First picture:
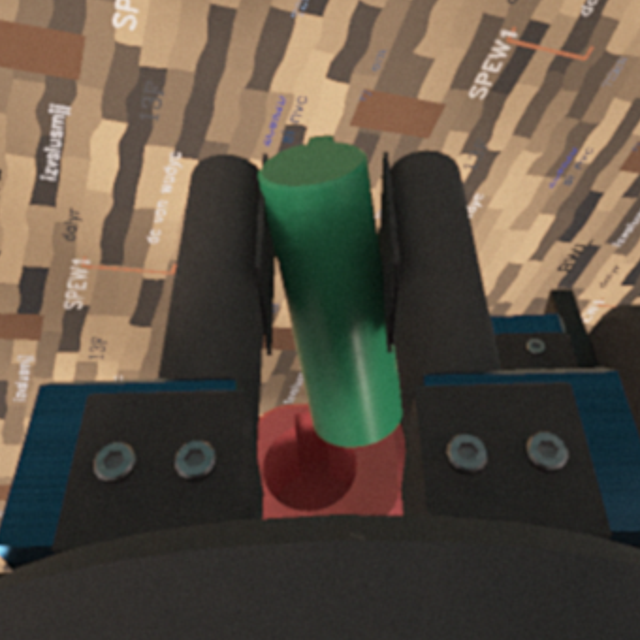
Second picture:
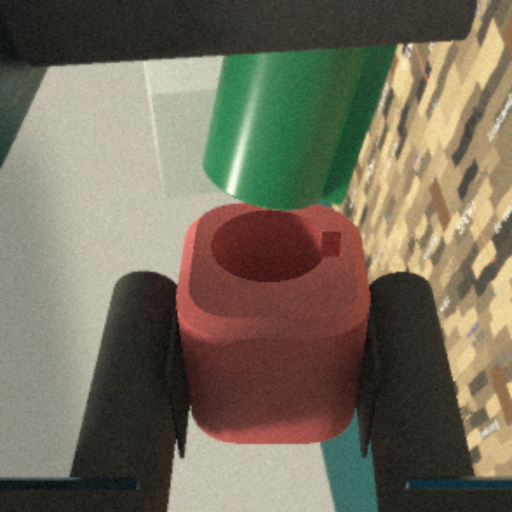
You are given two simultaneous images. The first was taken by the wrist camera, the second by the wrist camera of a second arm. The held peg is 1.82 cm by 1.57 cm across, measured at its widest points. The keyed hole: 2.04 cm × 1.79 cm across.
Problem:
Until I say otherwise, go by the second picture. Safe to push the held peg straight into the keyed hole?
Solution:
No. Swing the held peg's tail end 14° left and 6° closer to the camera, pivoting on its tip. Turn it 6° counterclockwise, as seen from its tail end. Shift the held peg 0.001 m right and 0.009 m farther from the camera. Then guide it straight in.
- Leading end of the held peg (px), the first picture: (357, 414)
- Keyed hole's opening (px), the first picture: (309, 465)
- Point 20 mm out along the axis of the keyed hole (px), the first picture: (302, 405)
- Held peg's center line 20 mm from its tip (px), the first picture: (340, 321)
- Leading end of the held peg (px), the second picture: (262, 179)
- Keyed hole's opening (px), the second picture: (268, 244)
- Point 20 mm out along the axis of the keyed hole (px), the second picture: (268, 125)
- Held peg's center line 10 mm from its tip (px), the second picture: (282, 103)
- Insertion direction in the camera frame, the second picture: [-0.01, 0.70, 0.72]
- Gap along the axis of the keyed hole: 0.018 m
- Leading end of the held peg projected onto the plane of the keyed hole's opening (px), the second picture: (263, 283)
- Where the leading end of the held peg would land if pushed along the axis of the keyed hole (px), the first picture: (359, 467)
